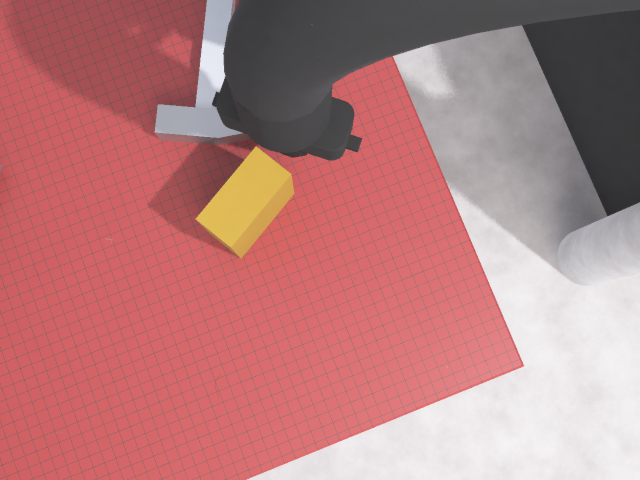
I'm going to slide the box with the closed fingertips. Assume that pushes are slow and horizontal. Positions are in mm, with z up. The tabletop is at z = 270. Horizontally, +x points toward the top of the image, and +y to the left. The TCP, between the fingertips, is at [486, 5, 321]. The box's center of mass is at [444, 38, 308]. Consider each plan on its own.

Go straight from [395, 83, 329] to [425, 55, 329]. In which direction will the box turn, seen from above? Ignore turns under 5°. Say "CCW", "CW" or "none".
none

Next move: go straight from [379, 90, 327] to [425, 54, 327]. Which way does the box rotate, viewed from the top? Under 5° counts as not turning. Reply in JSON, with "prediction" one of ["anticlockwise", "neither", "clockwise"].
{"prediction": "neither"}

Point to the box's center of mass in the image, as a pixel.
[248, 205]

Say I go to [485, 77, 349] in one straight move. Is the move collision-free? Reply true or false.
false

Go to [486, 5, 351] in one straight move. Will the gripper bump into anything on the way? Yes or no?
No

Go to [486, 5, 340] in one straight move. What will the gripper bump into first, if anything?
Nothing
